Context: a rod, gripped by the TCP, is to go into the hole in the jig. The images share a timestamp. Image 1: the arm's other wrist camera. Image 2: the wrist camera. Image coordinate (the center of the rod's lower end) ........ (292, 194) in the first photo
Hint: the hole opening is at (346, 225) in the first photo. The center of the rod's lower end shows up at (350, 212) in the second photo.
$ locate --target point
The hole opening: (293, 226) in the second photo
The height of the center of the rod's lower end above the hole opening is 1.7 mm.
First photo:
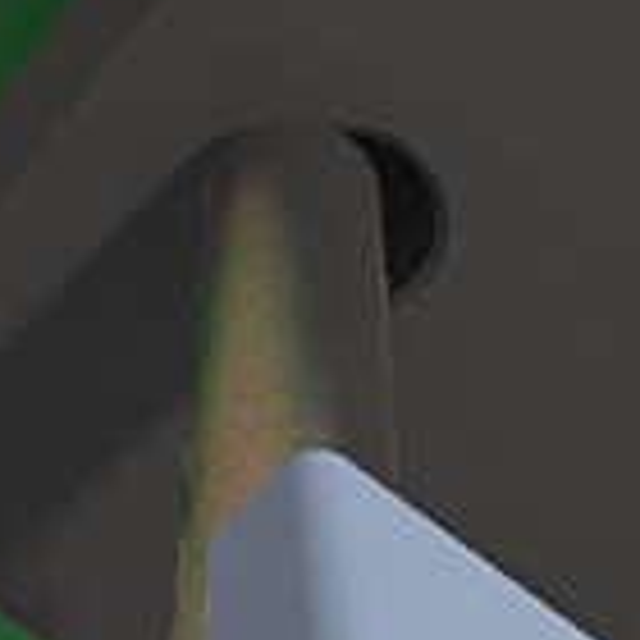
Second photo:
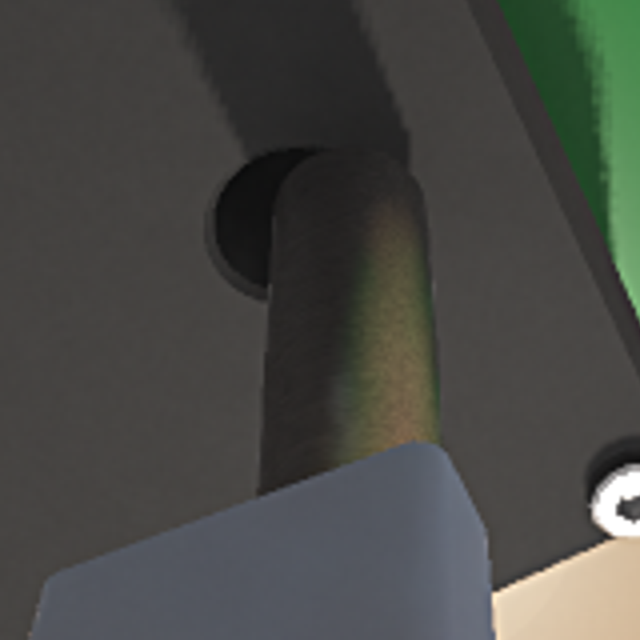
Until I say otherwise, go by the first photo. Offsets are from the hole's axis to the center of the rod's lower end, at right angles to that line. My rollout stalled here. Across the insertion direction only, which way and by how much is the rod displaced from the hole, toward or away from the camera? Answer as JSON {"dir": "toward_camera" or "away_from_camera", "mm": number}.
{"dir": "toward_camera", "mm": 2.2}
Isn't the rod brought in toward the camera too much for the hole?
Yes
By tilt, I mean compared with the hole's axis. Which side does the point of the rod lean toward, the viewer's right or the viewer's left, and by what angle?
The viewer's left, 3°
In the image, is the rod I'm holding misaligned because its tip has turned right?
No
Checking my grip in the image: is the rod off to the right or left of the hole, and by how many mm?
Left, 3.2 mm
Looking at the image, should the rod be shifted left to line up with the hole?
No
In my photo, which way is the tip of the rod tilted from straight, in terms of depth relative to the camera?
Toward the camera
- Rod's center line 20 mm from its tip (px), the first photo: (290, 396)
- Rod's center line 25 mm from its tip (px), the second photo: (352, 442)
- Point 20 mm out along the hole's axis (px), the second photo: (334, 404)
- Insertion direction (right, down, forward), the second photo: [-0.14, -0.66, 0.74]
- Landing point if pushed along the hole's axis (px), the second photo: (346, 199)
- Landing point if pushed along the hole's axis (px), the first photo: (293, 183)
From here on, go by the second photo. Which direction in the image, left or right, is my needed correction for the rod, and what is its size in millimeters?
Left, 3.7 mm
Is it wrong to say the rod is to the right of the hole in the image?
No
